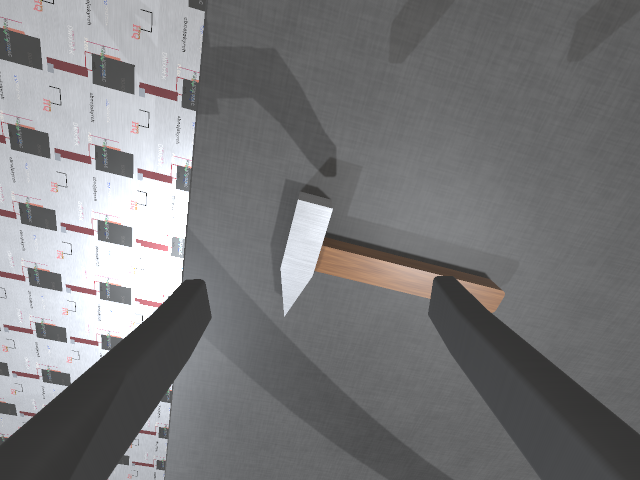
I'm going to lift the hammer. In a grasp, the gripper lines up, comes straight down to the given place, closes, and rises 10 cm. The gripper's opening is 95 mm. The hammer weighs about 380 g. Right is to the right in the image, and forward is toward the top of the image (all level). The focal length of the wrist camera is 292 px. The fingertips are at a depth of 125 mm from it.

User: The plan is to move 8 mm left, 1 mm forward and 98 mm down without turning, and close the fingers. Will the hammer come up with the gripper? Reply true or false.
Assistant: true

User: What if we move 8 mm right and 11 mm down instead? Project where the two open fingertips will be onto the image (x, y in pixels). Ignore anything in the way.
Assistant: [235, 287] and [440, 284]
